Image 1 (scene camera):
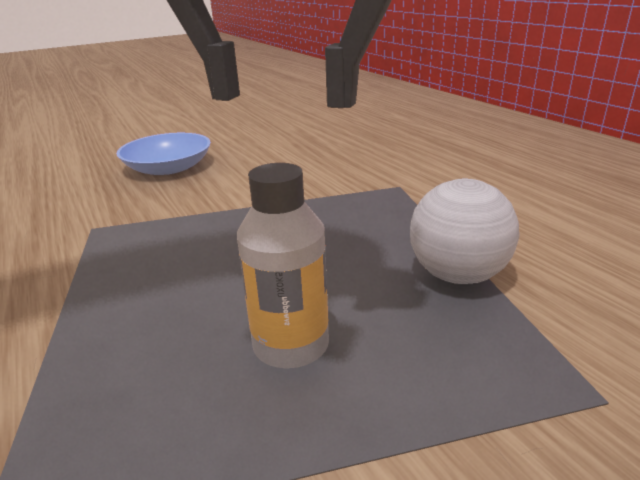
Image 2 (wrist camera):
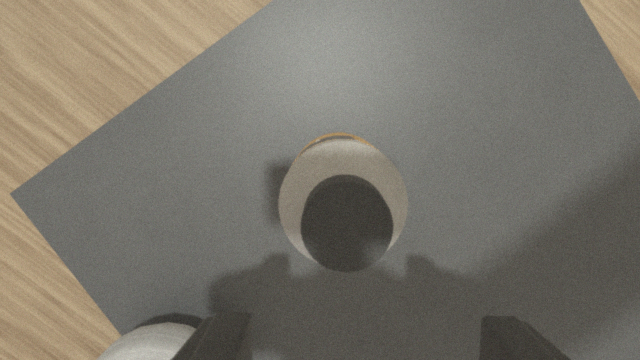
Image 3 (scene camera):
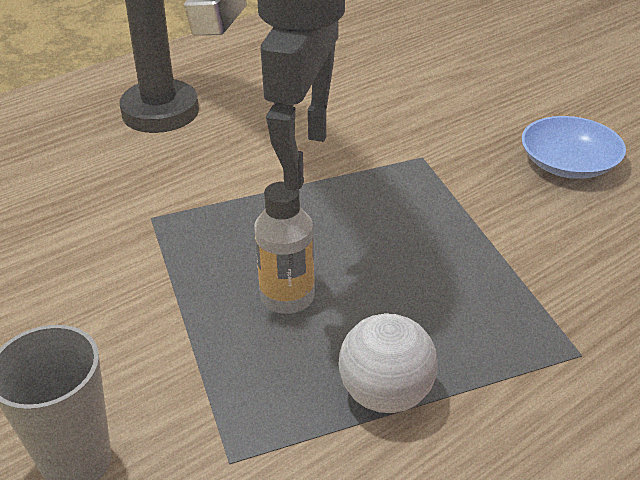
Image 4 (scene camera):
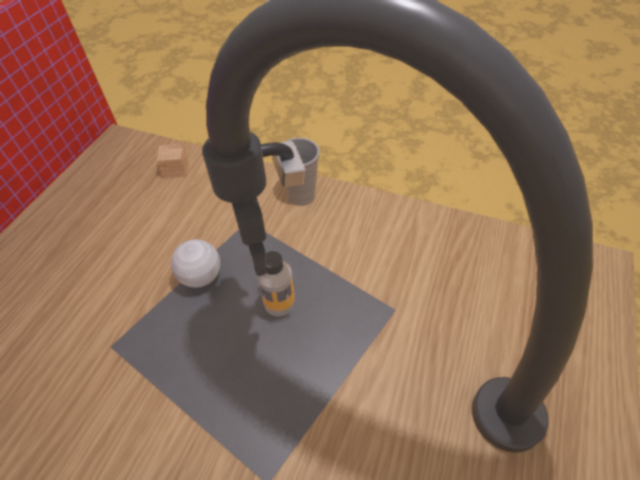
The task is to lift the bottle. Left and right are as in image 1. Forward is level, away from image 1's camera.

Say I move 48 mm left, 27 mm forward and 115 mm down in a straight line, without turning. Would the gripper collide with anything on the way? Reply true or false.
true
